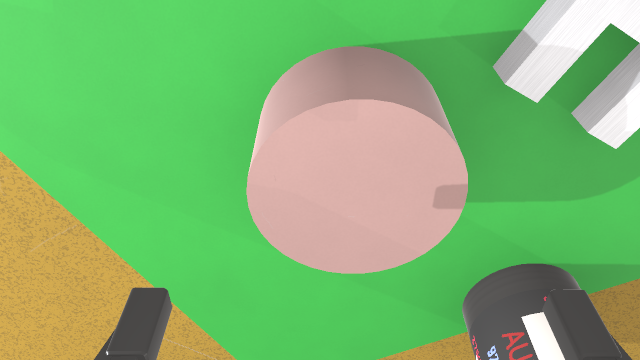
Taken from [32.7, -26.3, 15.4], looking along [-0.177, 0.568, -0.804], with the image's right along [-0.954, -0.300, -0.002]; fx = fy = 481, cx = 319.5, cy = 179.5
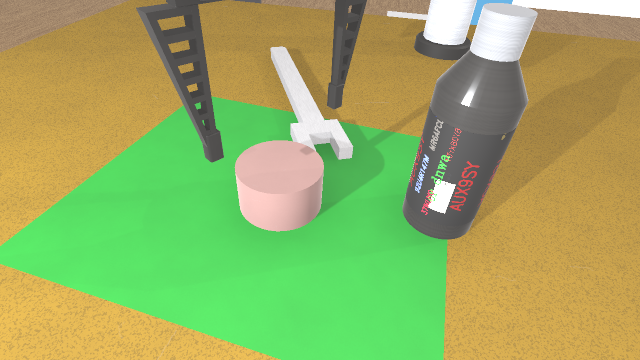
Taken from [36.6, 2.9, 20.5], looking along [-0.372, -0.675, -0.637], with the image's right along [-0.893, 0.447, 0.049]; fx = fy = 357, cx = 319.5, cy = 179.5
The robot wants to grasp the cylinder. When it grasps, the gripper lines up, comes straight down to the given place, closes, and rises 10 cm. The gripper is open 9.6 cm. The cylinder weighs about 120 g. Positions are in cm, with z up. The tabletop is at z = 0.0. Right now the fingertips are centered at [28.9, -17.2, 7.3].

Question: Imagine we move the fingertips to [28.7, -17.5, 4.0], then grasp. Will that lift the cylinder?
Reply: No.
